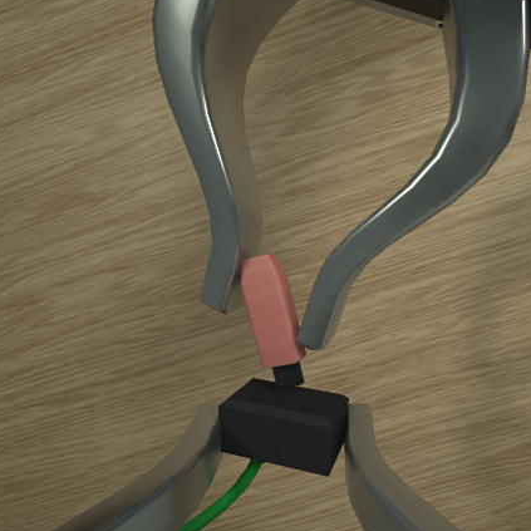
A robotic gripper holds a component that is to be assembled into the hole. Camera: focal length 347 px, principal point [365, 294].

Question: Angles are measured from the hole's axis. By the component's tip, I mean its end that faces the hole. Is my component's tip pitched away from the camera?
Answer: No.
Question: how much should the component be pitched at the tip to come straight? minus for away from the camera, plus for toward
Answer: -10°
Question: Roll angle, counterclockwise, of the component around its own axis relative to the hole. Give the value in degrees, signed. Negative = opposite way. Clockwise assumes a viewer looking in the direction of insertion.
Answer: 2
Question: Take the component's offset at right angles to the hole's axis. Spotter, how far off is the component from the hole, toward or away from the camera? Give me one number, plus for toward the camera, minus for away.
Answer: +4.2 mm
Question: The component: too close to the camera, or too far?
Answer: Too close
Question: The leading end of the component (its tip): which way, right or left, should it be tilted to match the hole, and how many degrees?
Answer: Left, 16°
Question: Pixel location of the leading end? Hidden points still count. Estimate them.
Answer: [290, 385]
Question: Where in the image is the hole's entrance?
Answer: [263, 392]
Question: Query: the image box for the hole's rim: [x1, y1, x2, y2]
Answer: [248, 389, 277, 397]
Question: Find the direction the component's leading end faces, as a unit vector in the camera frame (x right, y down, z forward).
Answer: [0.22, 0.97, 0.10]
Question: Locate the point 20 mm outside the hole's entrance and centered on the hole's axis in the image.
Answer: [265, 327]
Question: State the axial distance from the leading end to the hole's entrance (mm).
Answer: 4.4
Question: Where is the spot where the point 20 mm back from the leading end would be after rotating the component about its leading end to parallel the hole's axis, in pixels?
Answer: [294, 317]
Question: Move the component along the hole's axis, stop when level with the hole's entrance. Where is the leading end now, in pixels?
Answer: [290, 399]
